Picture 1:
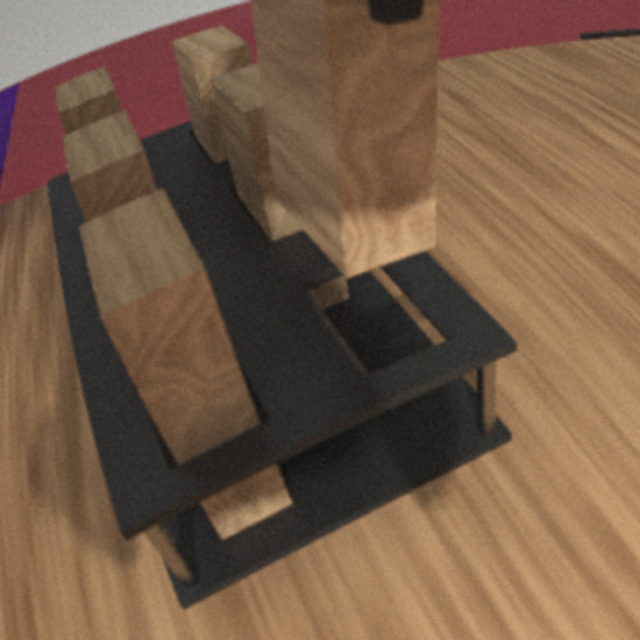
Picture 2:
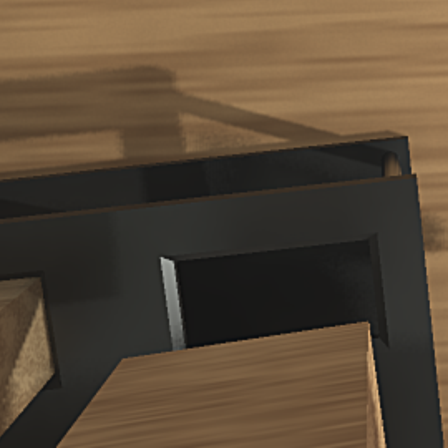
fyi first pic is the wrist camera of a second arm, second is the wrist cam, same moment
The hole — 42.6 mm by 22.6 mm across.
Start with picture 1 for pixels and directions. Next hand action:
Swing the gripped component's back end 3° left, pivoting on its tip. Move the gripped component 2.1 mm right and 1.6 mm away from the camera. Then guide it straight in.

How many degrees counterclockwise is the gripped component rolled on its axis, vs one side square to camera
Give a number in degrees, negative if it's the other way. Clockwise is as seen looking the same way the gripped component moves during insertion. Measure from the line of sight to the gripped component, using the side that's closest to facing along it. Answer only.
23
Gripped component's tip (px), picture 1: (350, 221)
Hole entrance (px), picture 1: (371, 305)
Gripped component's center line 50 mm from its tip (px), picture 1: (337, 19)
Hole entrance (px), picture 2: (276, 303)
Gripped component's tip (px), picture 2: (255, 401)
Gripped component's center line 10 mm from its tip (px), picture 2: (243, 441)
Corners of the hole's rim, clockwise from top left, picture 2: (170, 264), (368, 242), (379, 342), (184, 365)
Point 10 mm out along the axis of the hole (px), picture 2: (268, 329)
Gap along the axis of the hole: 28.6 mm
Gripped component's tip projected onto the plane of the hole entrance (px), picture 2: (281, 314)
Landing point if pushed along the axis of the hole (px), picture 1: (364, 310)
